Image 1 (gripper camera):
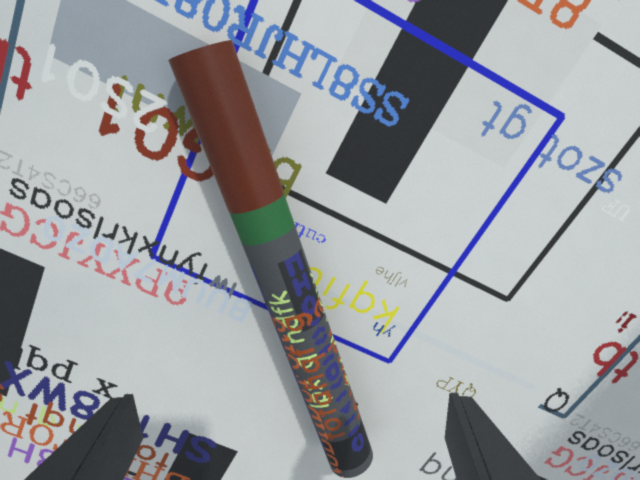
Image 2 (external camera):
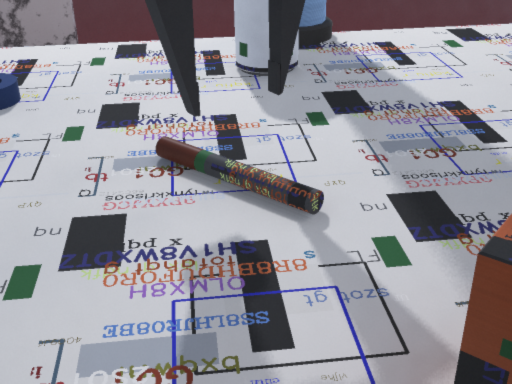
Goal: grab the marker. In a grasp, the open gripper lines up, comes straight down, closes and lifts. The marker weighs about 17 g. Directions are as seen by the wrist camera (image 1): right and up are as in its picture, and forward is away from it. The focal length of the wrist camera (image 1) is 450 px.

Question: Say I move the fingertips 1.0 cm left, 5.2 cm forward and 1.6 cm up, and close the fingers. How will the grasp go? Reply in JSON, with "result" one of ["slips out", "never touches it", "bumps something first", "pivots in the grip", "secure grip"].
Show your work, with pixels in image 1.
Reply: Open fingertips: [173, 299] and [367, 297]
Their height above the table: 0.4 cm
Way in: clear.
The fingers overlap it by 1.2 cm from their tips.
Width at the pads: 1.7 cm
Once gripped, the pads press on it head-on.
Weight: about 17 g
Center of mass: [289, 291], 0.5 cm horizontally from the middle of where it's gripped
The pads can hold that.
Answer: {"result": "secure grip"}
